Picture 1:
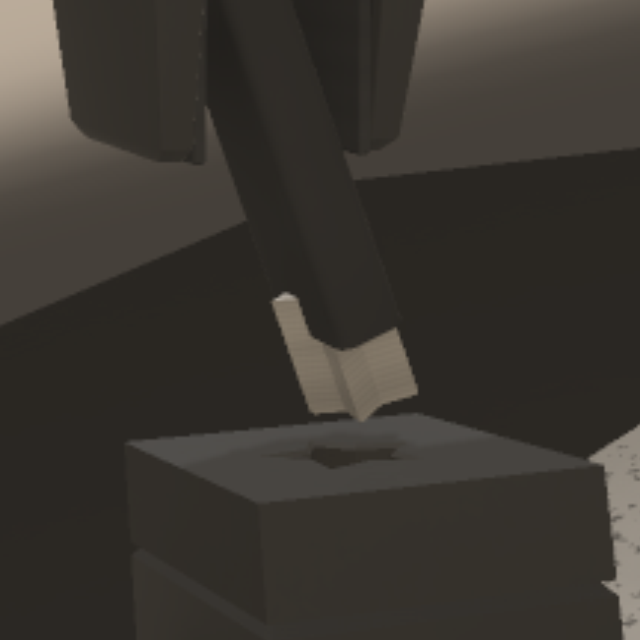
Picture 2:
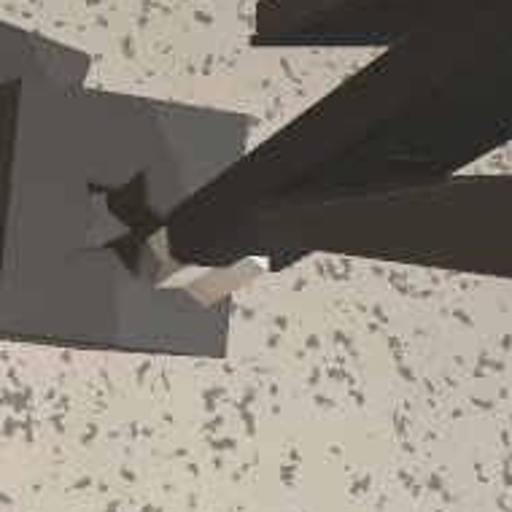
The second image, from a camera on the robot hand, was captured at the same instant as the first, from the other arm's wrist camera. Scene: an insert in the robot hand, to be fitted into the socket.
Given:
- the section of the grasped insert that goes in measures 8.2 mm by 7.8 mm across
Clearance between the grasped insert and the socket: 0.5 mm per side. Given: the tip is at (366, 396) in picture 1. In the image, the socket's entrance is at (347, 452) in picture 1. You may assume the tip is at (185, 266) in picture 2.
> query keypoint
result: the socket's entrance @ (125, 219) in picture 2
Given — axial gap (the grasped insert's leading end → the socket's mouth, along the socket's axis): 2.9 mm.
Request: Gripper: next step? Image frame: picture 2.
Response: Tilt the insert's tail end 20.9 degrees down in the image and 5.1 degrees farther from the camera, pivoting on its tip. Move the insert 4.9 mm up in the image and 3.8 mm closer to the camera. Then push it straight in.
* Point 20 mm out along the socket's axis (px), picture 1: (322, 164)
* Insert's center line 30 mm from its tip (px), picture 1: (235, 18)
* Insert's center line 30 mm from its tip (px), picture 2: (429, 107)
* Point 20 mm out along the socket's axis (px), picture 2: (294, 202)
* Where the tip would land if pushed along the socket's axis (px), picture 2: (163, 267)
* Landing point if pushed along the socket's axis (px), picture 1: (369, 437)
